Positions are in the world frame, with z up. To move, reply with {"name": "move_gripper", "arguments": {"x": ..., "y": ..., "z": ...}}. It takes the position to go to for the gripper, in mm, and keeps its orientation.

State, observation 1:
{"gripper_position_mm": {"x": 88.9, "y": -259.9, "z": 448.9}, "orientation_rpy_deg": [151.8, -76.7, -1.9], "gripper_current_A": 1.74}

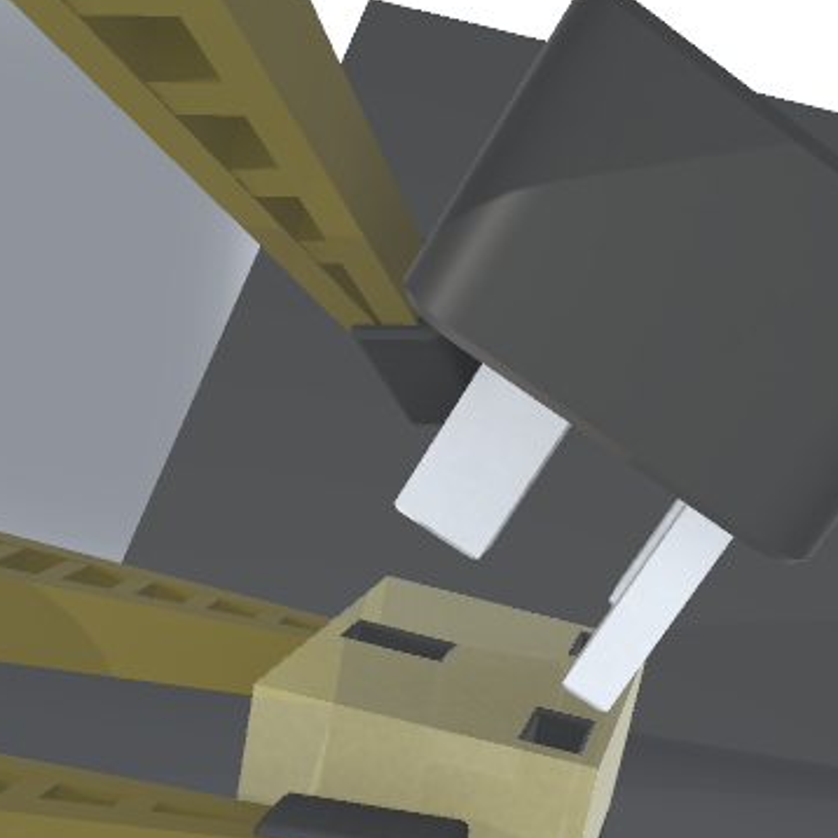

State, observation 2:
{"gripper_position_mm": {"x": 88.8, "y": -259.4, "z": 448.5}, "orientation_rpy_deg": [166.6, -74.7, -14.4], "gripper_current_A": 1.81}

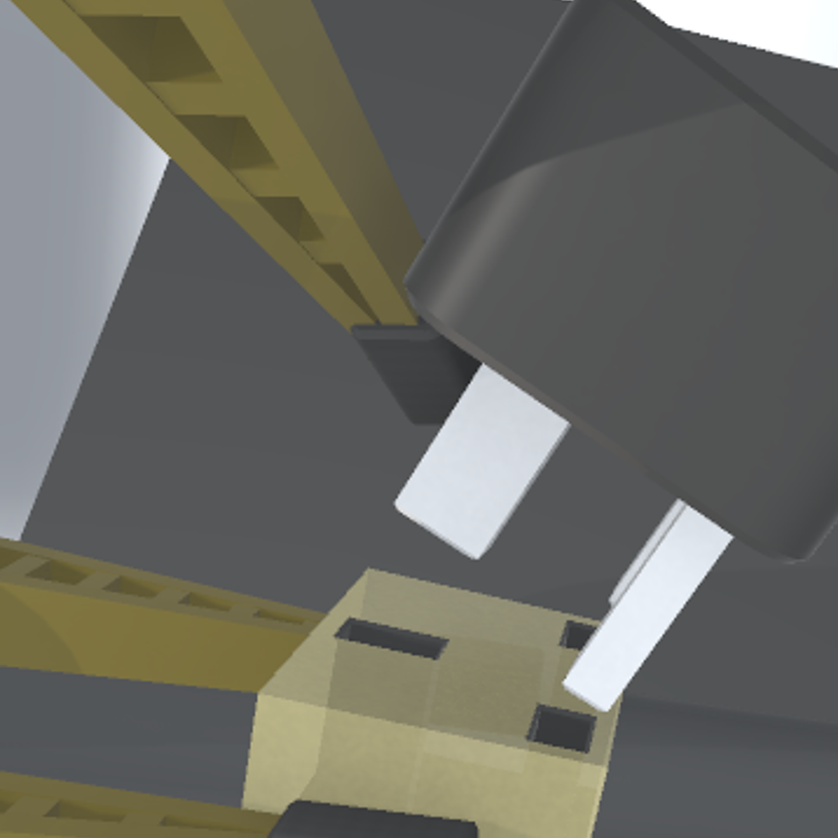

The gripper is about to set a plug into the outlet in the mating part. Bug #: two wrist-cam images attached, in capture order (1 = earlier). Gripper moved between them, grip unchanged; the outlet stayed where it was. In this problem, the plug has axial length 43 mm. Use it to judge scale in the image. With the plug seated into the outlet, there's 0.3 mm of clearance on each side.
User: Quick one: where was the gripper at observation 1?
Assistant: {"x": 88.9, "y": -259.9, "z": 448.9}
